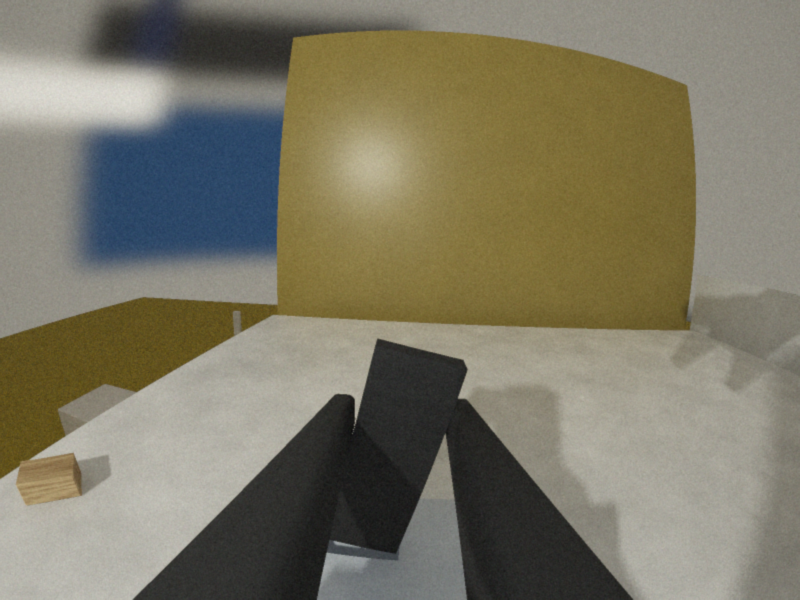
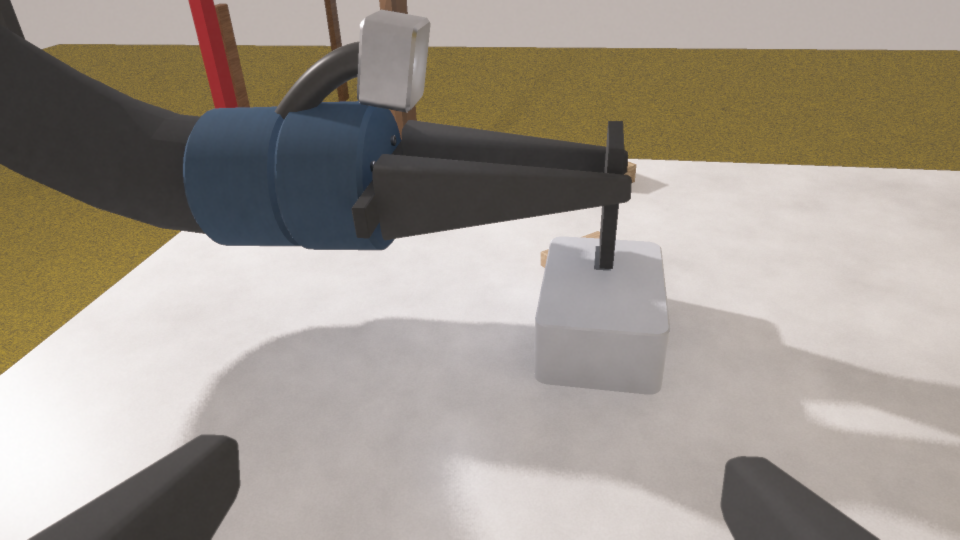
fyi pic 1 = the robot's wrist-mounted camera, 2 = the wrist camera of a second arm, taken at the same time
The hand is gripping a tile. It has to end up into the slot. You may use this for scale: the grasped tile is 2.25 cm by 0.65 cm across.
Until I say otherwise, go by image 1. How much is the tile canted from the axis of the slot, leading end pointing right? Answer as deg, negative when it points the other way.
-12
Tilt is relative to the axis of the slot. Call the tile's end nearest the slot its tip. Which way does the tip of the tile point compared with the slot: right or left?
Left
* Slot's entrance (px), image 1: (362, 548)
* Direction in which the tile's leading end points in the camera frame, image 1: [-0.25, 0.95, 0.18]
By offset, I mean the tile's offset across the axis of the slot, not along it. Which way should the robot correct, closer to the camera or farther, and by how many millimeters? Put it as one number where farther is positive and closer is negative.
-1.3 mm
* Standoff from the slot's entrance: 2.6 mm
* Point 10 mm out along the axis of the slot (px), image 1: (361, 528)
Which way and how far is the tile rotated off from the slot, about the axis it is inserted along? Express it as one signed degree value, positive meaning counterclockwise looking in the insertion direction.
+2°
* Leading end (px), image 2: (606, 253)
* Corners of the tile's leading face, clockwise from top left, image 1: (330, 525), (396, 540), (395, 554), (326, 539)
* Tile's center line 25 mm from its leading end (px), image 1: (379, 488)
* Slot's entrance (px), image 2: (603, 257)
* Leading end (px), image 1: (362, 540)
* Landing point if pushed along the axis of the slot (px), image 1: (362, 545)
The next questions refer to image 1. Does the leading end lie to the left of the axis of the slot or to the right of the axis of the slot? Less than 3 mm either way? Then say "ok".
ok
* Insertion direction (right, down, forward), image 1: [-0.04, 0.98, 0.17]
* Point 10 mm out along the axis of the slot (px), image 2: (604, 240)
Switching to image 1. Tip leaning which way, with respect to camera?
Away from the camera.
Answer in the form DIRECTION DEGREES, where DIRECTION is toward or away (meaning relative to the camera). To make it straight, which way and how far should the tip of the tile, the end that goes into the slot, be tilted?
toward 2
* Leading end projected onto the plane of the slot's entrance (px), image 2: (605, 258)
